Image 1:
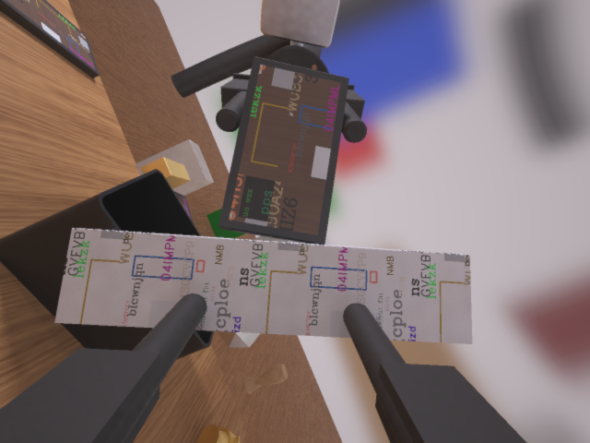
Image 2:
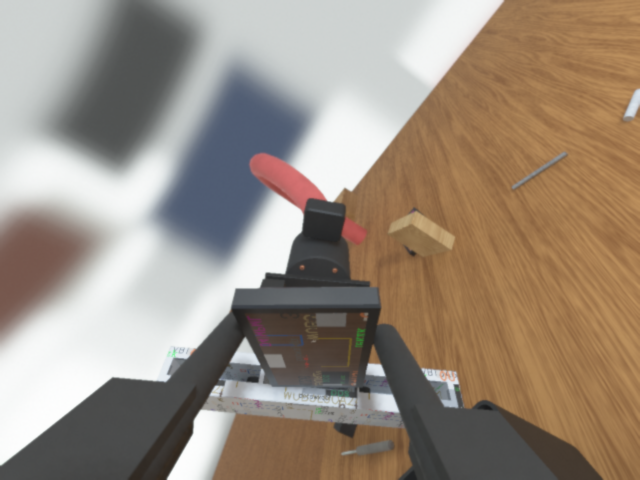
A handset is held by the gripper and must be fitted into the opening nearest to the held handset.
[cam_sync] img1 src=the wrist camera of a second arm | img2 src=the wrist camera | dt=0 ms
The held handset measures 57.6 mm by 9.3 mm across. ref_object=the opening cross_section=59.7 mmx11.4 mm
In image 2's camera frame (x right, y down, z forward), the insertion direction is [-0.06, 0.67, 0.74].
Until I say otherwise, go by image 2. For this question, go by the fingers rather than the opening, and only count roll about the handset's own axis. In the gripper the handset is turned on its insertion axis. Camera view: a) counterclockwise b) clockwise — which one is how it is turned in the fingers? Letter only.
a

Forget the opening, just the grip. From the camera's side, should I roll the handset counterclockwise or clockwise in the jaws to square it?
clockwise

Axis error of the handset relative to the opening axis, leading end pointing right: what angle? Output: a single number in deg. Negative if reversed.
6

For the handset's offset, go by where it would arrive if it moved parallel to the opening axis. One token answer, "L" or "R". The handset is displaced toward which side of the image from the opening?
R

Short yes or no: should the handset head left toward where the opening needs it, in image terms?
Yes

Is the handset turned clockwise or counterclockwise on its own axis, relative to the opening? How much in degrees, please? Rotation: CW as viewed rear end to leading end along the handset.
Counterclockwise, 3°
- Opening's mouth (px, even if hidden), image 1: (280, 243)
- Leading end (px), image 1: (272, 237)
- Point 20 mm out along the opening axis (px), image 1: (283, 207)
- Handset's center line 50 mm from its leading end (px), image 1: (287, 152)
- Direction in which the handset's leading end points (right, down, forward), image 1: [-0.16, 0.97, -0.15]
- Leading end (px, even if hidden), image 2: (317, 379)
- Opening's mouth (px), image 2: (309, 378)
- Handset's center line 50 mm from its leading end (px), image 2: (312, 349)
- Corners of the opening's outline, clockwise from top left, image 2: (266, 365), (354, 373), (354, 391), (262, 383)
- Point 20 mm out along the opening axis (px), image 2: (310, 368)
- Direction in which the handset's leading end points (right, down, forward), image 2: [0.04, 0.67, 0.74]
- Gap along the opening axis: 2.9 mm
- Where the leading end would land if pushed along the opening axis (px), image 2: (316, 381)
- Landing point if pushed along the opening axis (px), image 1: (271, 242)
